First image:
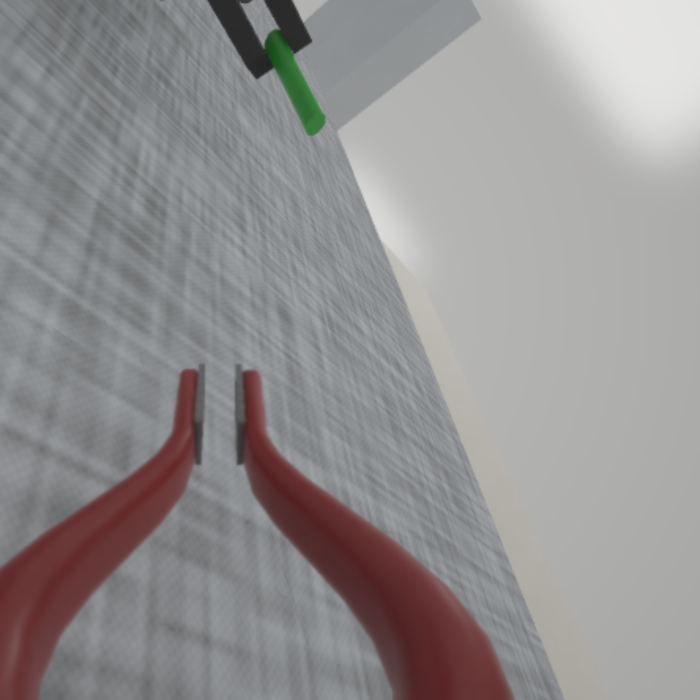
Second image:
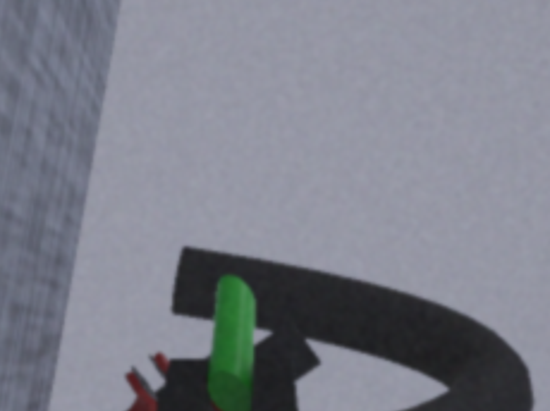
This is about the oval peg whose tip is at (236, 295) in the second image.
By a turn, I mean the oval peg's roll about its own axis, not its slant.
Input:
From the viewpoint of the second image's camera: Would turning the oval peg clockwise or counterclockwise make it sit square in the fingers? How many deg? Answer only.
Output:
clockwise, 30°
